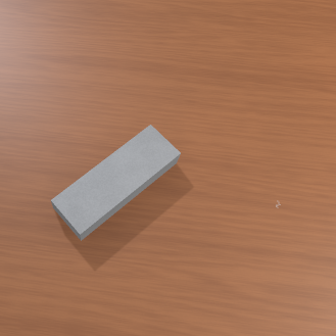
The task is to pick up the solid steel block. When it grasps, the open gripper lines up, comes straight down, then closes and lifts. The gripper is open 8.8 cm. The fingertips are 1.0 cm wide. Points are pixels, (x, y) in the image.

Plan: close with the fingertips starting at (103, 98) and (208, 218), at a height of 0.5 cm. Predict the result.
It's held firmly, and lifts cleanly.
